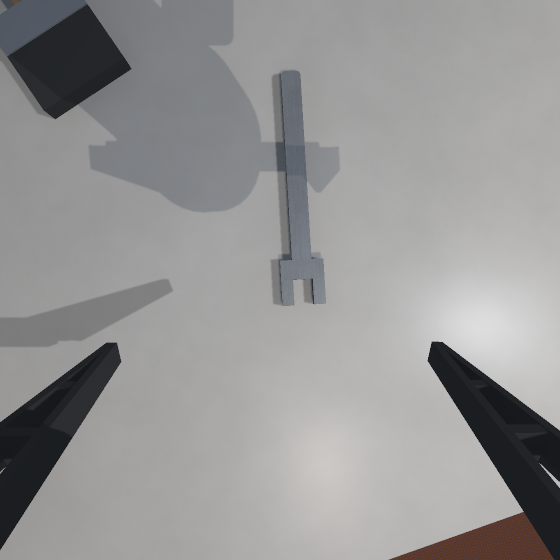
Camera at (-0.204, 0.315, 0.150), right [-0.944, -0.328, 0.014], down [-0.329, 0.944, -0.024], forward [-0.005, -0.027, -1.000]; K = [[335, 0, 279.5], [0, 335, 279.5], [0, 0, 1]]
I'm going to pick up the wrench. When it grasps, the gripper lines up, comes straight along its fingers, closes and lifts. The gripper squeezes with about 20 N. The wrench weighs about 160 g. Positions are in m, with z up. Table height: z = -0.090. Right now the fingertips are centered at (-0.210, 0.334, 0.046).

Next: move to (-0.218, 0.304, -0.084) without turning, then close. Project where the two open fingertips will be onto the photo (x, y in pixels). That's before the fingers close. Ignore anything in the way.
(231, 278) and (368, 278)

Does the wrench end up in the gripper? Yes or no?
Yes

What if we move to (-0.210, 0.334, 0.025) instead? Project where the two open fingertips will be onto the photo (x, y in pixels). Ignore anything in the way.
(143, 341) and (403, 340)

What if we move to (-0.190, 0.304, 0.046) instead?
(90, 237) and (399, 238)

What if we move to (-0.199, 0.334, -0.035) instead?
(167, 317) and (342, 316)

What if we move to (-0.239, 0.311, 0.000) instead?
(244, 304) and (458, 304)

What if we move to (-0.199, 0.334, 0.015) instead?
(127, 327) and (367, 327)

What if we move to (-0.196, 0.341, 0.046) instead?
(65, 359) and (377, 358)

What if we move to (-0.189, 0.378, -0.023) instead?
(113, 393) and (302, 393)
